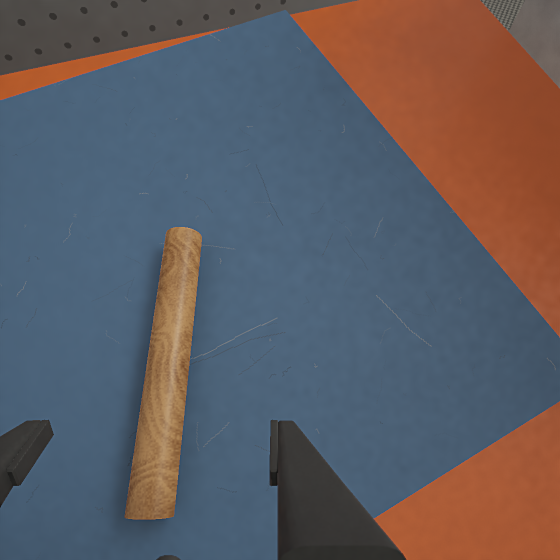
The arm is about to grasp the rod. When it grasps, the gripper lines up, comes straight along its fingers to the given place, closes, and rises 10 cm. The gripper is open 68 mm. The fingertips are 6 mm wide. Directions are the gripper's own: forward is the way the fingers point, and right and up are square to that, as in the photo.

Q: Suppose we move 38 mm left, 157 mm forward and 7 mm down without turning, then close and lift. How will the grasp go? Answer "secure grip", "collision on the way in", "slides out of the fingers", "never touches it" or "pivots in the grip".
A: secure grip

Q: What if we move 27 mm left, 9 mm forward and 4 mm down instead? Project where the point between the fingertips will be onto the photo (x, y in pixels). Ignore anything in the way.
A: (91, 416)

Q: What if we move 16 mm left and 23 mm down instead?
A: (121, 477)

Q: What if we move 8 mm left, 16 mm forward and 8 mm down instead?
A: (153, 408)

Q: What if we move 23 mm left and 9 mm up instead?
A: (81, 404)
